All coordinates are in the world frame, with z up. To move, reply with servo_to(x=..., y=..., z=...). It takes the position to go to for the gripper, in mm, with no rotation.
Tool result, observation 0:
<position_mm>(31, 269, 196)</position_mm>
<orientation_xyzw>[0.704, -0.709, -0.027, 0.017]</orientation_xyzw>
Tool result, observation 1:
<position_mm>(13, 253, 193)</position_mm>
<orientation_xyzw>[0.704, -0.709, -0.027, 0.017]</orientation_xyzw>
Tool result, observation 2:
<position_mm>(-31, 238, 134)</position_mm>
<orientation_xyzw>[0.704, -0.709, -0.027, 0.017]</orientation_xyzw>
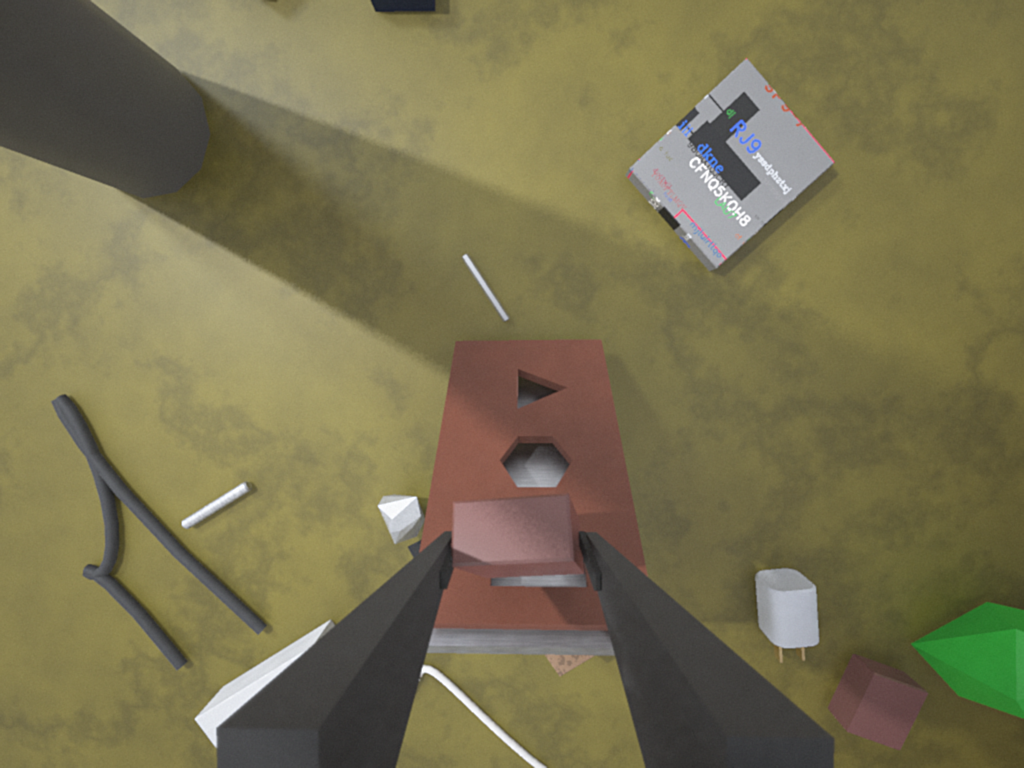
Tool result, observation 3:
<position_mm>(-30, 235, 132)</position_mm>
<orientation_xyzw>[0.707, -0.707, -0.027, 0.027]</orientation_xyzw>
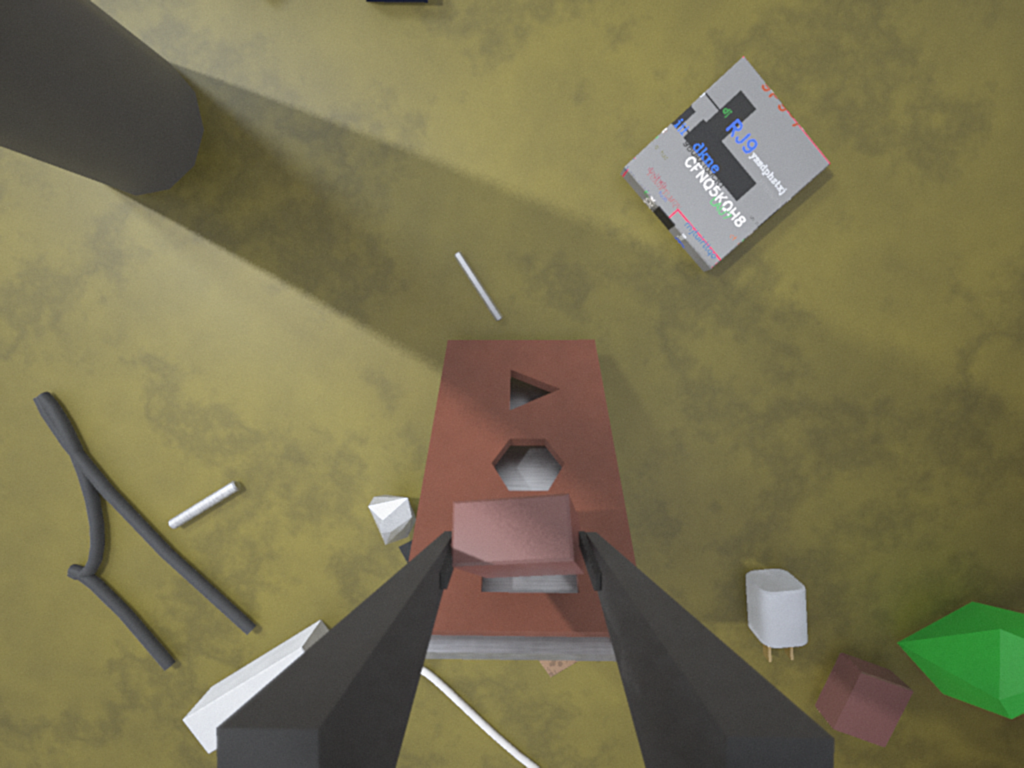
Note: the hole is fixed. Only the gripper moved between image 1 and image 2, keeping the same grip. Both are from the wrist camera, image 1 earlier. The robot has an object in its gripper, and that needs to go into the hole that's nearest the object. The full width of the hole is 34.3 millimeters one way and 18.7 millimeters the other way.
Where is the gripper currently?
(-30, 235, 132)
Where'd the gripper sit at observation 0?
(31, 269, 196)
